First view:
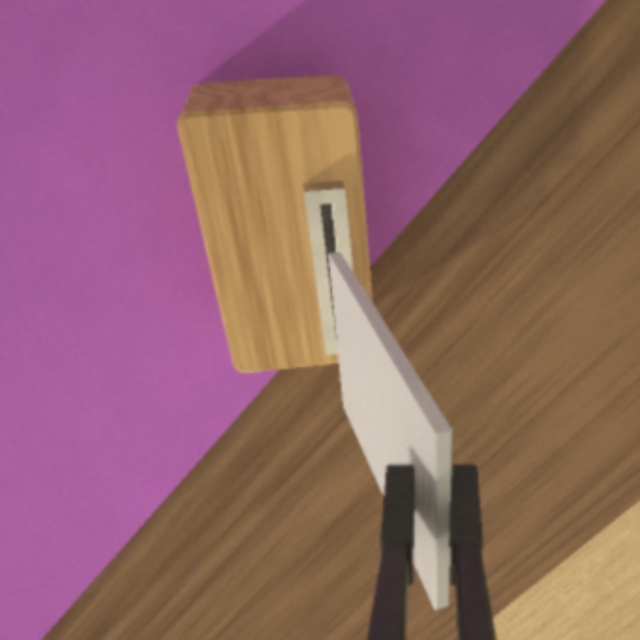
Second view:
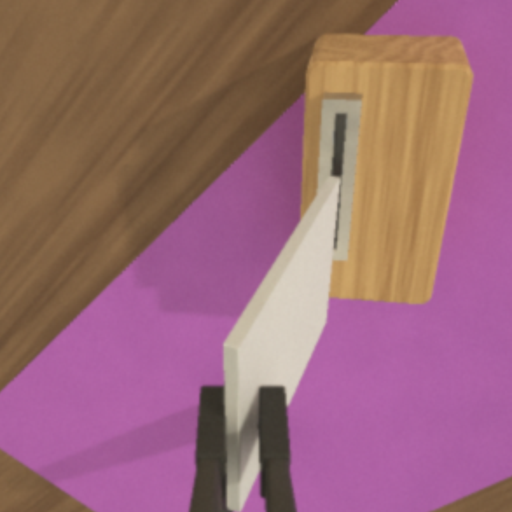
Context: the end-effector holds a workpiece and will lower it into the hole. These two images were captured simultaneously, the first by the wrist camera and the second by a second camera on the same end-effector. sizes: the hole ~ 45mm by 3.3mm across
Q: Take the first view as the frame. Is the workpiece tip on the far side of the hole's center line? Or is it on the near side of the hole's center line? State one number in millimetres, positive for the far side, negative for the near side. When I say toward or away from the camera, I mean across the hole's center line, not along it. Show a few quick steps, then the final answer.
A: The first view: leading end at [341, 334], hole at [334, 278]
The second view: leading end at [327, 254], hole at [335, 186]
Let g be the gap along the axis, d the offset away from the first view's camera, and s the offset to the right in the first view
s ≈ 0.0 mm
In the first view it looks 14.1 mm out along the axis: 0.44 g + 0.9 d = 14.1
In the second view it looks 17.9 mm out along the axis: 0.41 g - 0.91 d + 0.06 s = 17.9
Solving: g = 37.6 mm, d = -2.7 mm
Final answer: -2.7
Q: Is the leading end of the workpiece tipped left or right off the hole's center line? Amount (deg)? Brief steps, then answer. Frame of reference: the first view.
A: Leading end at [341, 334]
50 mm back along its center line: [403, 453]
If it were straight, that would be at [358, 461]
The difference has a component of 45.5 px right
At about 4.97 px/mm, that's 45.5 / 4.97 = 9.2 mm
Its tail end leans asin(9.2 / 50) = 11° that way, so its leading end points left
Final answer: left, 11°
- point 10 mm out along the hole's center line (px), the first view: [336, 293]
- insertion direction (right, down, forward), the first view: [-0.17, -0.61, 0.77]
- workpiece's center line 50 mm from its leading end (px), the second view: [269, 365]
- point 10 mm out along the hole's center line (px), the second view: [333, 200]
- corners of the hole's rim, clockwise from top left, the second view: [335, 113], [346, 114], [336, 249], [326, 249]
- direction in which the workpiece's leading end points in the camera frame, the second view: [0.34, -0.59, 0.73]
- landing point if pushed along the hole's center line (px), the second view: [335, 194]
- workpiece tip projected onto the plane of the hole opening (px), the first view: [333, 269]
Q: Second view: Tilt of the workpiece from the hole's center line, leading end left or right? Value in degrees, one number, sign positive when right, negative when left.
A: 11
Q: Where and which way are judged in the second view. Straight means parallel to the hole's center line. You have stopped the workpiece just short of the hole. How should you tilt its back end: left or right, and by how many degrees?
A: Right, 11°
